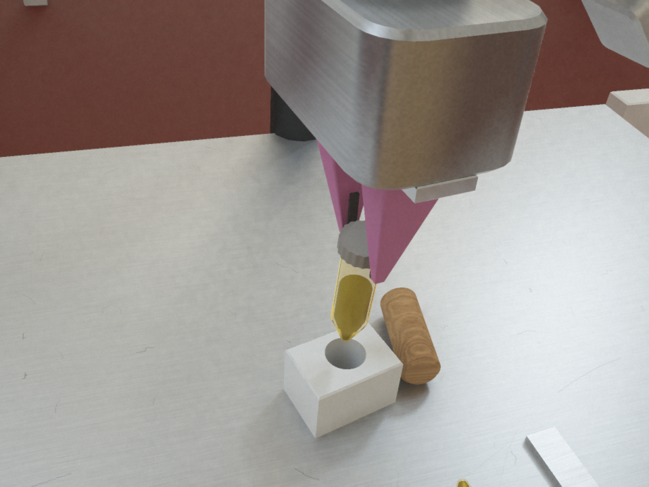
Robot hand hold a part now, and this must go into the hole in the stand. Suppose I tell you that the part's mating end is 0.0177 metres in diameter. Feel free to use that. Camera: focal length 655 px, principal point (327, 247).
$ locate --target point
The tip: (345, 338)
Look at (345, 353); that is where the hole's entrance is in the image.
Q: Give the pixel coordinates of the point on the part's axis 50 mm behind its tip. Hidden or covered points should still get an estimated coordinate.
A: (359, 266)
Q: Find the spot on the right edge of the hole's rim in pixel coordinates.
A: (366, 355)
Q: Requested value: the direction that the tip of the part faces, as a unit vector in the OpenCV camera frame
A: [-0.10, 0.71, 0.70]
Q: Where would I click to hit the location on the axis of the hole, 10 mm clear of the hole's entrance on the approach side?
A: (347, 339)
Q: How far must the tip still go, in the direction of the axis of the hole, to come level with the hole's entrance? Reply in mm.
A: 11.2 mm
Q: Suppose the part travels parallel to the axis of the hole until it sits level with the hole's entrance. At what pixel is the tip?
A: (343, 353)
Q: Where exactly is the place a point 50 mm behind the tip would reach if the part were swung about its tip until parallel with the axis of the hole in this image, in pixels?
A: (355, 259)
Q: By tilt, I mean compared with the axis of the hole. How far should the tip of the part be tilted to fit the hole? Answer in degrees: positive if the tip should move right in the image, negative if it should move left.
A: +3°
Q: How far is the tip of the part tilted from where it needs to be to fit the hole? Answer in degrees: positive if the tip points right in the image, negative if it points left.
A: -3°
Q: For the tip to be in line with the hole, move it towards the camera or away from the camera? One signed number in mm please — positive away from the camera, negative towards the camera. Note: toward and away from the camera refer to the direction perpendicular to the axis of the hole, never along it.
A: 0.5
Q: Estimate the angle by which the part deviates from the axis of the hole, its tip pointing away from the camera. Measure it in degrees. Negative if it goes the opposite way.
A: 5
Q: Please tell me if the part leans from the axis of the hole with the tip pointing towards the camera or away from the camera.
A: away
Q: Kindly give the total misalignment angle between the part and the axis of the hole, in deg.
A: 5°
